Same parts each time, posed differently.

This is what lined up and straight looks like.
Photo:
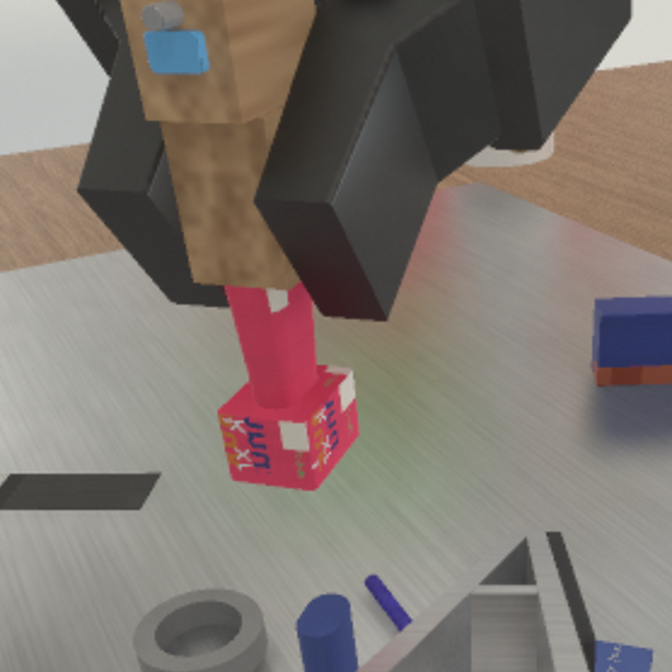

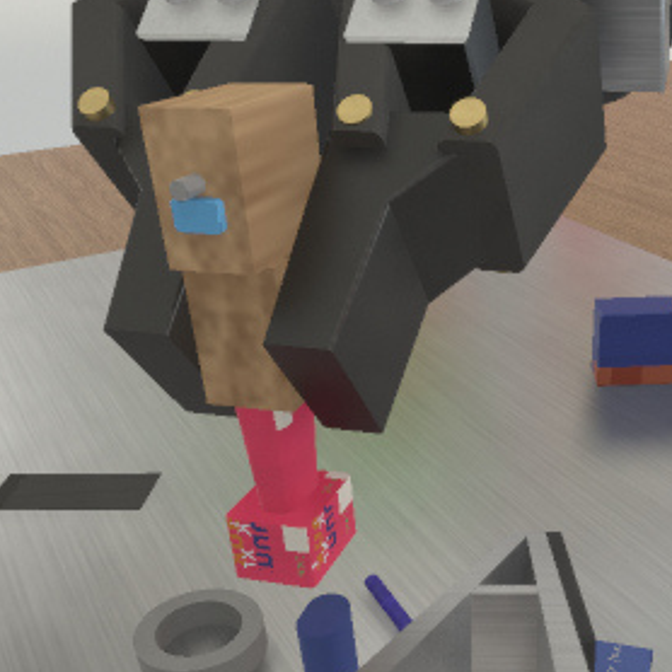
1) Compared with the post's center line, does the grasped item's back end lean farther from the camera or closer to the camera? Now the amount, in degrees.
farther, 3°

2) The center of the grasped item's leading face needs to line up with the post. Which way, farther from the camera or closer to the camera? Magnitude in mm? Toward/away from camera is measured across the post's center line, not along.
closer, 1 mm

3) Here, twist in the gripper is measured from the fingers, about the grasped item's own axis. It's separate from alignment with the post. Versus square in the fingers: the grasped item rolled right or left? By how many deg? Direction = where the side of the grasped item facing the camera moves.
0°

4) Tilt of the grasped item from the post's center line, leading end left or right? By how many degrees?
left, 1°
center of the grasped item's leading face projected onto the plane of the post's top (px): (308, 611)
